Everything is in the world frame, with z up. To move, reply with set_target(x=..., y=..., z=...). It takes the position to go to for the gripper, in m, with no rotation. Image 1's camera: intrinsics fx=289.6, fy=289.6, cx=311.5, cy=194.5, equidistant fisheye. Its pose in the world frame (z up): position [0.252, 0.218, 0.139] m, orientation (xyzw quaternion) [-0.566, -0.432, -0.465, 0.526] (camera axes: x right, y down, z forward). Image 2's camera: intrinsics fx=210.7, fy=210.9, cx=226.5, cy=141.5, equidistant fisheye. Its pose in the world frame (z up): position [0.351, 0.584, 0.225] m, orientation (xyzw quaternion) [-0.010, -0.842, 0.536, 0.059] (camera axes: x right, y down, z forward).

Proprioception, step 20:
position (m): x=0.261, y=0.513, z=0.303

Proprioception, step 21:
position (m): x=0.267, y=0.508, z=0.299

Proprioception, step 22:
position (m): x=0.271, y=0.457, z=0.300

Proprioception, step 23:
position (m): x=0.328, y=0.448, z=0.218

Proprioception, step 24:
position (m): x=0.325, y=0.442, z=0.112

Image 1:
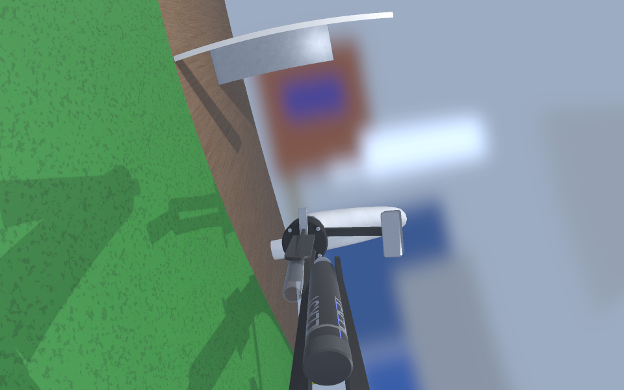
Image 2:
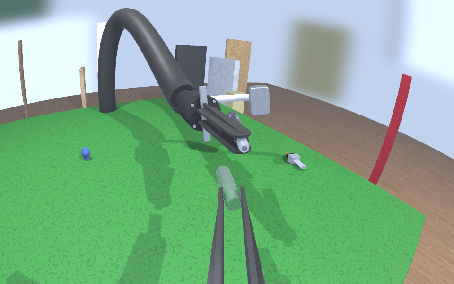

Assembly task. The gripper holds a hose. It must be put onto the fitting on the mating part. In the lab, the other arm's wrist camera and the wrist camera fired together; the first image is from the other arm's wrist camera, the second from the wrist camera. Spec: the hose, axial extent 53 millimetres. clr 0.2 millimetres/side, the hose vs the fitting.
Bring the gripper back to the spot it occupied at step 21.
set_target(x=0.267, y=0.508, z=0.299)
